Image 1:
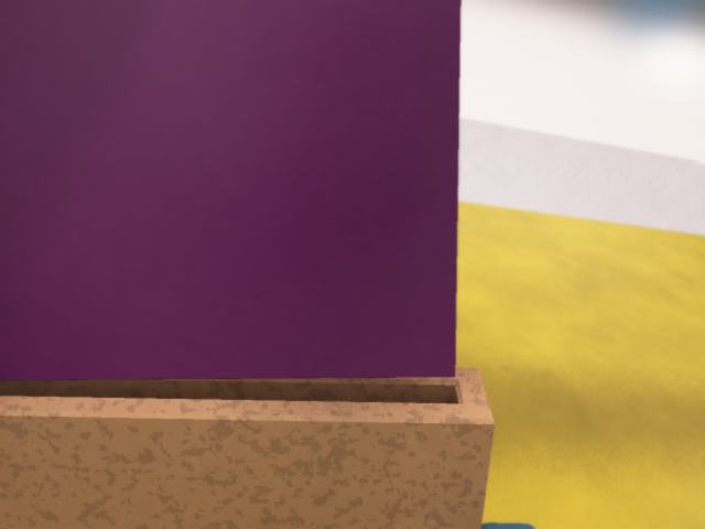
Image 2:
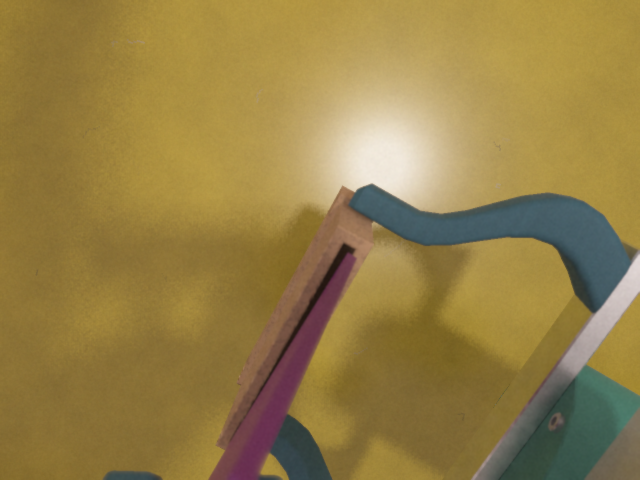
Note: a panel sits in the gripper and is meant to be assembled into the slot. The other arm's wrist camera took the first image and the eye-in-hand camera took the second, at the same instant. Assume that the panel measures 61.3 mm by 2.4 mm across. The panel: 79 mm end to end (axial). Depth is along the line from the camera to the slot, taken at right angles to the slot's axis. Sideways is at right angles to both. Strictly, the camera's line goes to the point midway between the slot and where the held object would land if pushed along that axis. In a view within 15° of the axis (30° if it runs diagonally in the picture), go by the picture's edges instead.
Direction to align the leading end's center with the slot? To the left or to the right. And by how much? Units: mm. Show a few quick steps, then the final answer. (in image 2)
Leading end at (289, 355), slot at (289, 351)
Gap along the axis ≈ 1.7 mm
Pushed straight in, it lands at (290, 352)
Its miss has a component of 1.0 px to the right
Scale that way ≈ 4.01 px/mm
Offset = 1.0 / 4.01 = 0.2 mm
Final answer: Left, 0.2 mm
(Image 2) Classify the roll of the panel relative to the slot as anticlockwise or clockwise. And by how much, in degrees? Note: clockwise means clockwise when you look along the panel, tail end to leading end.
Clockwise, 2°
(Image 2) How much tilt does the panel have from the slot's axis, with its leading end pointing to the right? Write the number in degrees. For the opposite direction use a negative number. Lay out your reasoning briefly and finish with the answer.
Leading end at (289, 355)
30 mm back along its center line: (252, 424)
If it were straight, that would be at (269, 426)
The difference has a component of 17.5 px to the left
At about 5.18 px/mm, that's 17.5 / 5.18 = 3.4 mm
Its tail end leans asin(3.4 / 30) = 7° that way, so its leading end points to the right
Final answer: 7
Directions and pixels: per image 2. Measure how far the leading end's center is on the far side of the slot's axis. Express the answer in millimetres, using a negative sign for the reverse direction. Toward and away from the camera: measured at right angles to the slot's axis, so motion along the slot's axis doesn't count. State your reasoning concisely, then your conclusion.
Image 2: leading end at (289, 355), slot at (289, 351)
Image 1: leading end at (162, 374), slot at (166, 386)
Let g be the gap along the axis, d the offset away from image 2's camera, and s the offset to the right in image 2
s ≈ 0.2 mm
In image 2 it looks 1.0 mm out along the axis: 0.45 g + 0.89 d = 1.0
In image 1 it looks 1.3 mm out along the axis: 0.83 g + 0.09 d - 0.56 s = 1.3
Solving: g = 1.7 mm, d = 0.3 mm
Final answer: 0.3
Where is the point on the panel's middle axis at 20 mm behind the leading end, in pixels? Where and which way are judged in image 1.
(132, 187)
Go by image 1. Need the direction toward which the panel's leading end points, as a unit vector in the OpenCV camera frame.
[0.04, 0.95, 0.32]
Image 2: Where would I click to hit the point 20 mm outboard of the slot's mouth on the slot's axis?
(277, 393)
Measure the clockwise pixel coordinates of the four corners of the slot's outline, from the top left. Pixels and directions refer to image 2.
(343, 243), (356, 249), (241, 448), (230, 442)
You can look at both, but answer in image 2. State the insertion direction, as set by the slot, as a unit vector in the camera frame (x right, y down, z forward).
[0.07, -0.24, 0.97]
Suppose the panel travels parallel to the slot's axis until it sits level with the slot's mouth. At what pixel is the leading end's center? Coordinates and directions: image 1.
(164, 387)
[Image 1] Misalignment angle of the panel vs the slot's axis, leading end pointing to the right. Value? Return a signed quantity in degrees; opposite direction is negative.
0
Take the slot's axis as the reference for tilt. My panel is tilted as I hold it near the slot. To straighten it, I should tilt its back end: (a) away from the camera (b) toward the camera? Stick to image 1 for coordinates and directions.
b
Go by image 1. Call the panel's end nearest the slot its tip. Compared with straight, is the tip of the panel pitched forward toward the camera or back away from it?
The tip is pitched forward toward the camera.
